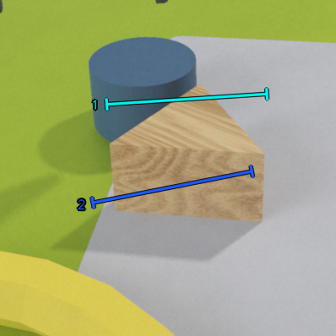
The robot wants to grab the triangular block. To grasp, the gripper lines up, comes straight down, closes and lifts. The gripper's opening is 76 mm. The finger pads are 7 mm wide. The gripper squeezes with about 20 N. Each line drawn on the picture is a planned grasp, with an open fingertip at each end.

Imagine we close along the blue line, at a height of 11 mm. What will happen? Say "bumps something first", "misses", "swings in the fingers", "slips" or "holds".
holds
